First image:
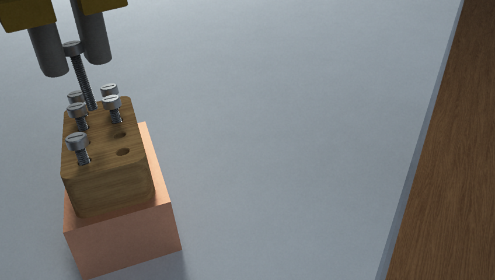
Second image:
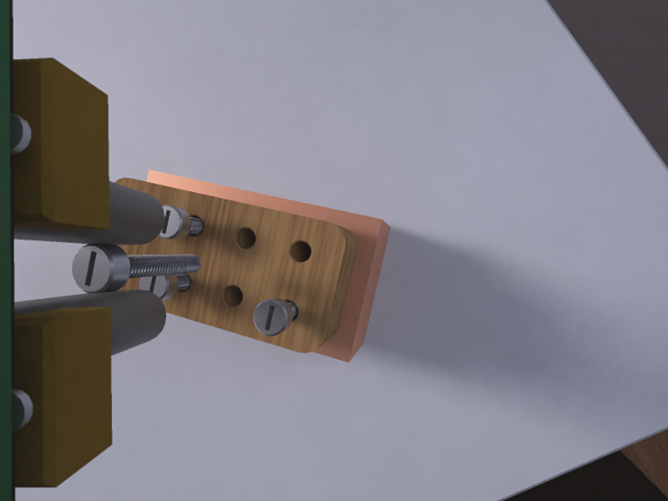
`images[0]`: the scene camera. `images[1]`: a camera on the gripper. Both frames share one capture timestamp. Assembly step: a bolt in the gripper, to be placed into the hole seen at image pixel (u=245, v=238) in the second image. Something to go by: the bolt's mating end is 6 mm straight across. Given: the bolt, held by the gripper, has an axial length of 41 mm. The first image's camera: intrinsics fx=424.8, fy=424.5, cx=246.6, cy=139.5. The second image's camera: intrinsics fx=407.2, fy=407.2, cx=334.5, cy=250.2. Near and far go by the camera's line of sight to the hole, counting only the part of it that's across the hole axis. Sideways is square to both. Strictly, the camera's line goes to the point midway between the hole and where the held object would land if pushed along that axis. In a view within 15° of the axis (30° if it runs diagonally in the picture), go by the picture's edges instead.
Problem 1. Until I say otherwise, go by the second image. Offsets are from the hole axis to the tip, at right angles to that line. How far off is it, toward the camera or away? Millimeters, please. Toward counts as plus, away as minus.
-9.3 mm
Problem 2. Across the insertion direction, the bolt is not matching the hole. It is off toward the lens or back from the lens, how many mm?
Back from the lens, 9.3 mm.
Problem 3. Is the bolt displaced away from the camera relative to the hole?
Yes
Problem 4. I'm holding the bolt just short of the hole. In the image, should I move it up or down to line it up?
up
